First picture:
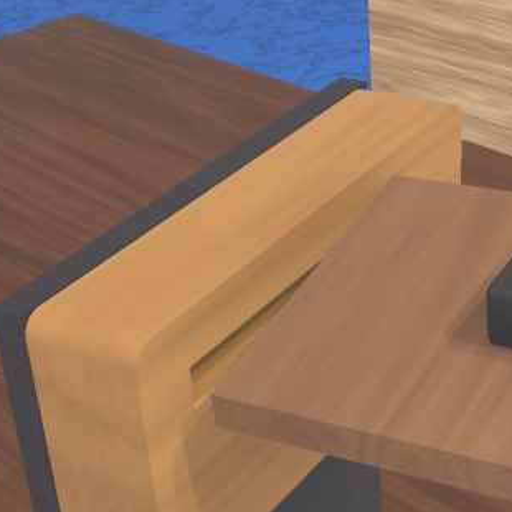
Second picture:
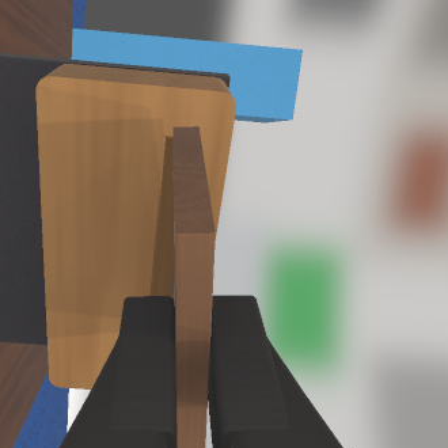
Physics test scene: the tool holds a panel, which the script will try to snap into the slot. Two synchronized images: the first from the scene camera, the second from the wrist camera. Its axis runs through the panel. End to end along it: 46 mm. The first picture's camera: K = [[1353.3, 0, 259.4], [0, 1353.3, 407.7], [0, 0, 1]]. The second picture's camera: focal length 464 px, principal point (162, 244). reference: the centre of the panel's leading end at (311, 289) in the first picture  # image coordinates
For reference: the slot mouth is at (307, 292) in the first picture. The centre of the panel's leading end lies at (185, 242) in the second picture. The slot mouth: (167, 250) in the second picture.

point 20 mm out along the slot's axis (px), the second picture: (166, 292)
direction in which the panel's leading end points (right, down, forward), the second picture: [0.01, -0.55, 0.84]
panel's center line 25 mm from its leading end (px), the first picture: (461, 318)
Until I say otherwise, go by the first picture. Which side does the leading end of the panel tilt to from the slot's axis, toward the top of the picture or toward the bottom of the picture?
down
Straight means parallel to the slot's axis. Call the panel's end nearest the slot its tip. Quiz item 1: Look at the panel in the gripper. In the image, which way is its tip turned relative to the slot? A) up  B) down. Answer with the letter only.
B
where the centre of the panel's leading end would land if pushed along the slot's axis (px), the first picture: (287, 283)
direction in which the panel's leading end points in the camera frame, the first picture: [-0.87, -0.21, 0.45]
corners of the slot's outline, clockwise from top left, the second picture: (165, 137), (191, 140), (168, 339), (147, 337)
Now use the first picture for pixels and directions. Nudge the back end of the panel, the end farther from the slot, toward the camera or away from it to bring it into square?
Toward the camera
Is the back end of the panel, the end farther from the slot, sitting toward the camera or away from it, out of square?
Away from it
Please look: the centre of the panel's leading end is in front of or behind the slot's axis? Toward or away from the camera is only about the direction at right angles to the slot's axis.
in front
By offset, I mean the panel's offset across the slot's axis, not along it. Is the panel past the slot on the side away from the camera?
No
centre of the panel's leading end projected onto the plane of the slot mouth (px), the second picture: (184, 234)
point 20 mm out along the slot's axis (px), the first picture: (417, 319)
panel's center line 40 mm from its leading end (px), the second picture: (191, 356)
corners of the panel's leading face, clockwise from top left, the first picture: (392, 174), (395, 204), (215, 426), (208, 393)
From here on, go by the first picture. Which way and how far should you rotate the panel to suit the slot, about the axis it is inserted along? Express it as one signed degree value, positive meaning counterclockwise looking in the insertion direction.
-6°
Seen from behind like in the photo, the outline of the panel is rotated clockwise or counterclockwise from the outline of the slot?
counterclockwise
